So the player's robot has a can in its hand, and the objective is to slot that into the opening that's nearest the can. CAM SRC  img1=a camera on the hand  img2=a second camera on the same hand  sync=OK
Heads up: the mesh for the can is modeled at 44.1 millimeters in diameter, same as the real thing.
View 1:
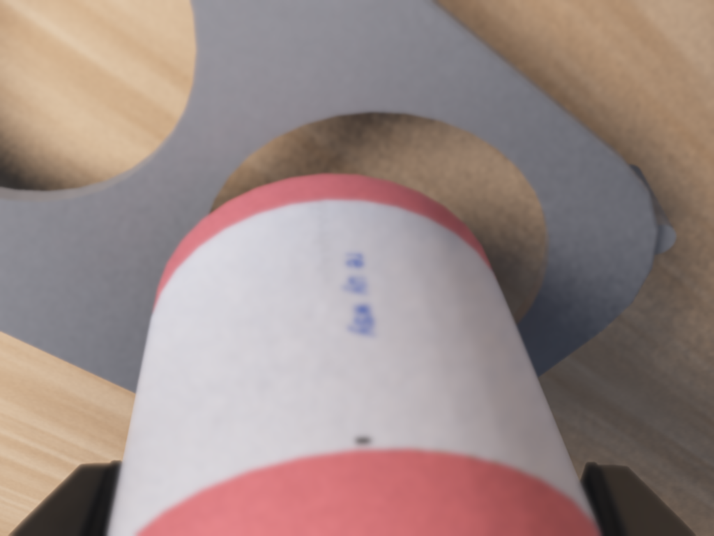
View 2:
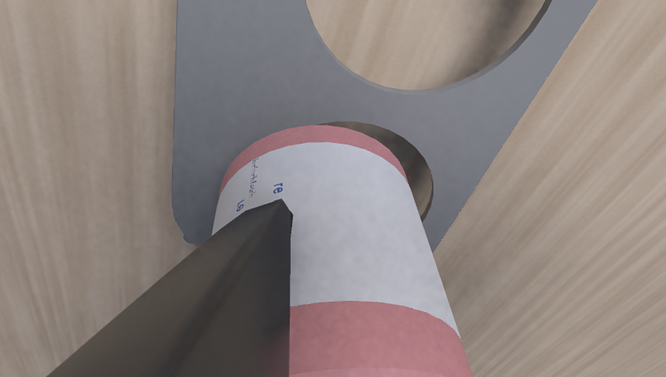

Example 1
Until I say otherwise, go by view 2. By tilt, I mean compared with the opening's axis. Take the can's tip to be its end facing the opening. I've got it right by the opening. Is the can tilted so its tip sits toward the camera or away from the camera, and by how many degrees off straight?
Tip toward the camera, 4°

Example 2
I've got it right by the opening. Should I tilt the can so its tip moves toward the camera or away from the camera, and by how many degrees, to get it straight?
Tip away from the camera, 4°

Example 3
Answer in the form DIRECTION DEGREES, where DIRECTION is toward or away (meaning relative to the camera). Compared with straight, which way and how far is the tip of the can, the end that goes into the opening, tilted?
toward 4

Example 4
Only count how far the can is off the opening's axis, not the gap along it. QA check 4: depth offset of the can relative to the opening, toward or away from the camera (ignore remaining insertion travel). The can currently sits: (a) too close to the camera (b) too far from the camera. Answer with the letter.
a

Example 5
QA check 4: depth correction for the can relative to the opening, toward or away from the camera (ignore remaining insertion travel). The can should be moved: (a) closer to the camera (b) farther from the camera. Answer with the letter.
b

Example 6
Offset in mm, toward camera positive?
3.7 mm

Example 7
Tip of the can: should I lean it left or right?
Right.

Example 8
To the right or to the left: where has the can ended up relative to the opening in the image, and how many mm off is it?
To the left, 7.1 mm
